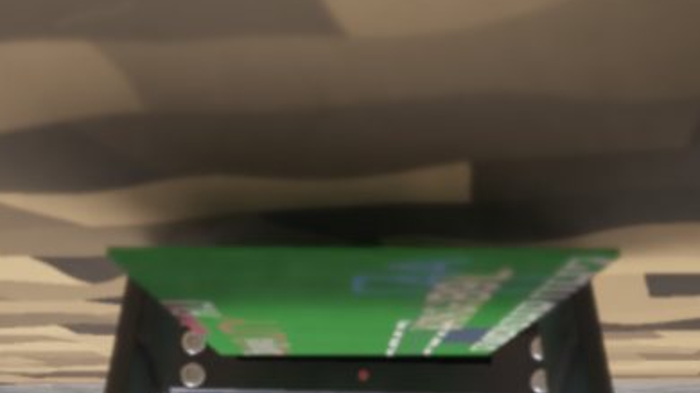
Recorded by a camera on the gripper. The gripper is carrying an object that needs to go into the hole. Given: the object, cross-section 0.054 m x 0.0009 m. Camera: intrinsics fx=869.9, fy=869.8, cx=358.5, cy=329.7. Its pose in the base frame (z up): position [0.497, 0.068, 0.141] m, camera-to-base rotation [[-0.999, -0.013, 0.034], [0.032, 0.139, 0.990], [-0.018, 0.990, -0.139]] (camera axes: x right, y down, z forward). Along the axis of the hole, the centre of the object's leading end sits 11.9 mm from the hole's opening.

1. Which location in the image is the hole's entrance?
(363, 357)

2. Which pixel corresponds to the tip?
(354, 352)

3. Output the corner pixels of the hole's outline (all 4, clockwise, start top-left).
(237, 350), (490, 354), (490, 364), (236, 360)

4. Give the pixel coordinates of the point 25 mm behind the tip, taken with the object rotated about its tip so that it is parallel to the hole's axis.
(354, 335)

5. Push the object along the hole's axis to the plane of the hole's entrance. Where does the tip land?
(354, 358)

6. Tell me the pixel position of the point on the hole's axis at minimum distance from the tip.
(364, 351)

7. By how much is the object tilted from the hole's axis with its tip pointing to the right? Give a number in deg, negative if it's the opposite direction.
-1

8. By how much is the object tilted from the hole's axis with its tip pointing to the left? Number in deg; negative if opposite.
1

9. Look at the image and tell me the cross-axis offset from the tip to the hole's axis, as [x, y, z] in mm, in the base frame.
[-2.0, 0.1, -0.2]

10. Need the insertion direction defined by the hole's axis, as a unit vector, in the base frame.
[0.04, 1.00, 0.00]

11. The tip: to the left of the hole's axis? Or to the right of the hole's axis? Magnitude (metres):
0.002 m left

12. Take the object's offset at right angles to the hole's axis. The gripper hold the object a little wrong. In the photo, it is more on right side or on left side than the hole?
Left side

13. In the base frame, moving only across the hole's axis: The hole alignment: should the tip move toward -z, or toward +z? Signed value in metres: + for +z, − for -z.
0.000

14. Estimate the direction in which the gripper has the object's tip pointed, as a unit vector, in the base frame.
[0.05, 1.00, 0.01]

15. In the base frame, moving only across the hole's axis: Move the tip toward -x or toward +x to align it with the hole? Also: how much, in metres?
0.002 m -x

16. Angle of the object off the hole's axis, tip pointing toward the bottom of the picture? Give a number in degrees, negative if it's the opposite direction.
1

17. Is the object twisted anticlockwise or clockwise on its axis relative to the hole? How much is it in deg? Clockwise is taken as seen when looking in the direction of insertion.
1 deg anticlockwise

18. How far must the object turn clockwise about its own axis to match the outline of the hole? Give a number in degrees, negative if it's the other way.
1
